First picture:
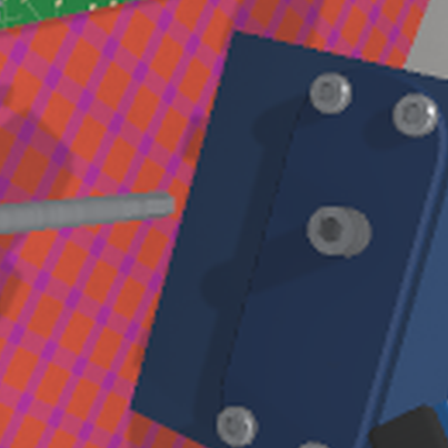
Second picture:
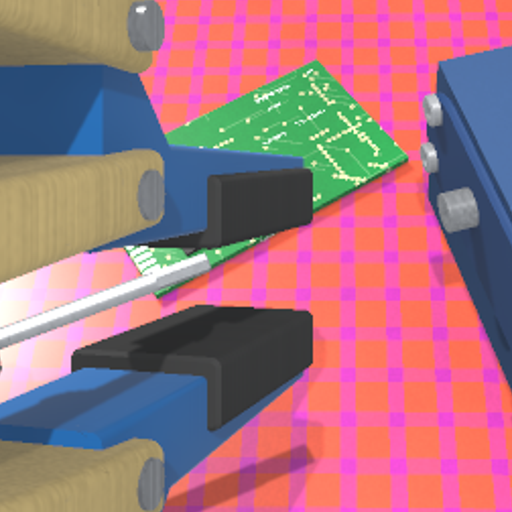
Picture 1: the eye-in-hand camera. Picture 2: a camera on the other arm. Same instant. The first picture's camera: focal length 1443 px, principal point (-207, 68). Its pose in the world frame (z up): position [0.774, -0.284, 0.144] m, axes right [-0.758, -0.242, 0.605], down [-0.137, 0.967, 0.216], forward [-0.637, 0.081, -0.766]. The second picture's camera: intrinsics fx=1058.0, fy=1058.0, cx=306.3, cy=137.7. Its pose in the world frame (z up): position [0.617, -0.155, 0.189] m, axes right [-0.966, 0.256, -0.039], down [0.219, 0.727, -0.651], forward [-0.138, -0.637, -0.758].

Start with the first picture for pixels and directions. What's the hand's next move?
Tilt the grasped piece's rear end 7.9° up in the image, pivoting on its leading end. Roll it 12.4° clockwise, as seen from its rear end. Shift the grasped piece 0.7 mm down in the image and 1.4 mm away from the camera. Then slide it straight in.
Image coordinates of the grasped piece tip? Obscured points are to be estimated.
(166, 204)
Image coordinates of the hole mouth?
(330, 230)
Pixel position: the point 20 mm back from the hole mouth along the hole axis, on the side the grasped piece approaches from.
(257, 220)
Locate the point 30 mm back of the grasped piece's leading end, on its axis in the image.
(8, 218)
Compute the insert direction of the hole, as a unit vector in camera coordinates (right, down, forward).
[0.76, 0.14, 0.64]
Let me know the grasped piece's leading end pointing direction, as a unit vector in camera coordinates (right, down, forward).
[0.79, 0.00, 0.62]
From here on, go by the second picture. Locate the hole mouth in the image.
(444, 213)
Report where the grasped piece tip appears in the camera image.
(208, 261)
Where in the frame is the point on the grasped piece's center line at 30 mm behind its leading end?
(44, 322)
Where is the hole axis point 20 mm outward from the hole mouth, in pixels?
(340, 238)
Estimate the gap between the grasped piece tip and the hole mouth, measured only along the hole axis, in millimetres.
44.1 mm
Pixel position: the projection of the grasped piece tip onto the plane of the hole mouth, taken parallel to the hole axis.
(443, 205)
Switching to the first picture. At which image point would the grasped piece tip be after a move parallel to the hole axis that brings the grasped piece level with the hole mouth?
(339, 226)
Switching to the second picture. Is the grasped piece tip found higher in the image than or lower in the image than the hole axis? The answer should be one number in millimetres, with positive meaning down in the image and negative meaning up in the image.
-1.5
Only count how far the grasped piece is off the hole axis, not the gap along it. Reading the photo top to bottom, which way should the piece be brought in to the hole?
Toward the bottom
